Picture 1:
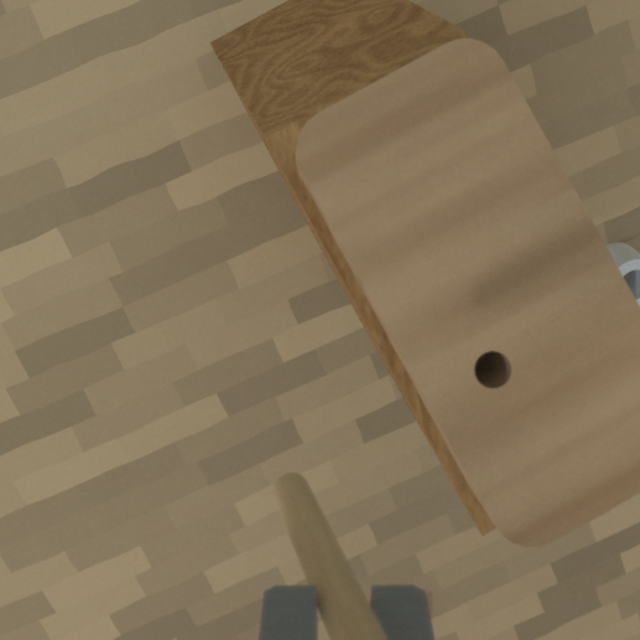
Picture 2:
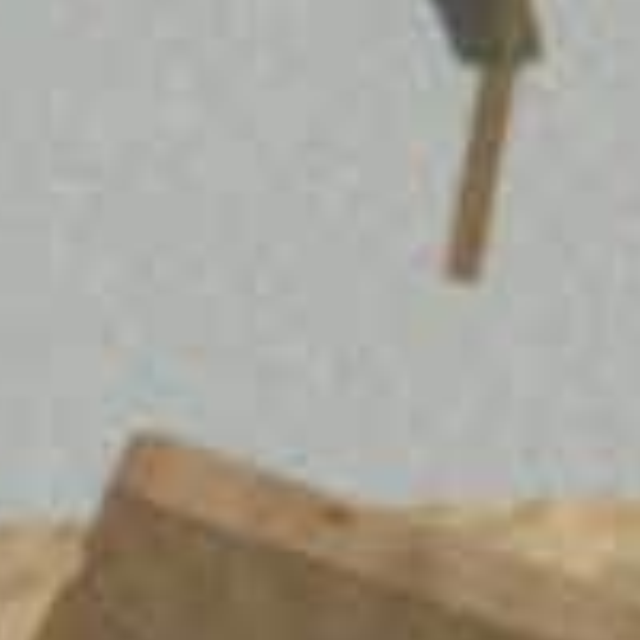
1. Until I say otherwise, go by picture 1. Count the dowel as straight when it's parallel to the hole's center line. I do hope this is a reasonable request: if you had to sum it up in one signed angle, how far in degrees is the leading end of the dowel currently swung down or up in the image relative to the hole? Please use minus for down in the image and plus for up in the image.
+5.7°
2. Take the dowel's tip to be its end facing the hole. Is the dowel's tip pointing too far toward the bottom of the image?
No
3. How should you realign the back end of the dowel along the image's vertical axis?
Tilt it up
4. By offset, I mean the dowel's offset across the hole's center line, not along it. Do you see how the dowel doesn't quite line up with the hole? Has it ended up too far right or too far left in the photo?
It's ended up too far left.
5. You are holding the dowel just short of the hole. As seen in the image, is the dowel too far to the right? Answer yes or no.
No
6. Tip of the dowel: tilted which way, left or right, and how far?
9.7° to the left
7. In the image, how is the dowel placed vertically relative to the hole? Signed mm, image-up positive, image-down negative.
-10 mm
